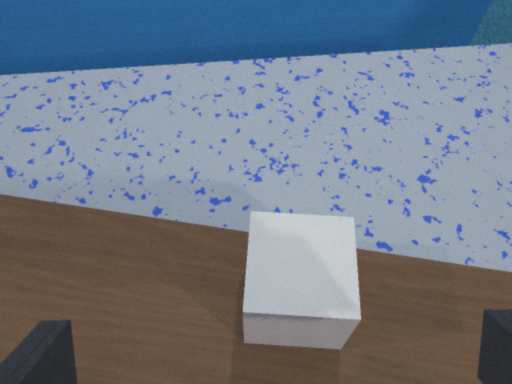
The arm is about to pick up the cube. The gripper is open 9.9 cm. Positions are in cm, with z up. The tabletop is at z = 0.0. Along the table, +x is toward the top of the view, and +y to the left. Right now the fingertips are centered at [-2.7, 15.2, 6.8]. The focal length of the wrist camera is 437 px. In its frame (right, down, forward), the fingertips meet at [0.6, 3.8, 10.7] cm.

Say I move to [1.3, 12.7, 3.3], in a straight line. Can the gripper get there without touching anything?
Yes
